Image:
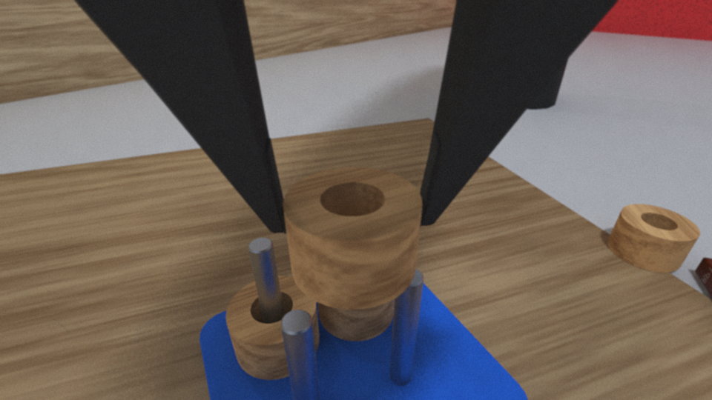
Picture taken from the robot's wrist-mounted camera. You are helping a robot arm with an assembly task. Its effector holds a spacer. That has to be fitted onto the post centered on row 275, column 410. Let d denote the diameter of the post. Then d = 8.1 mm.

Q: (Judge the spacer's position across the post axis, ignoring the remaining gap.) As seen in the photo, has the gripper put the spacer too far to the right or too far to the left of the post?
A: It has put it too far to the left.

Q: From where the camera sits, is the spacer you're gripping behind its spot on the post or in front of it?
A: In front

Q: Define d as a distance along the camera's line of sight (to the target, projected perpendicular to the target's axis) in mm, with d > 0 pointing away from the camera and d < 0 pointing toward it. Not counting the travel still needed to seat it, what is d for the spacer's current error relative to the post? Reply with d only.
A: -7

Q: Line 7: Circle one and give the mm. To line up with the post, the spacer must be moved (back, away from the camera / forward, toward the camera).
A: Back, away from the camera, 7 mm
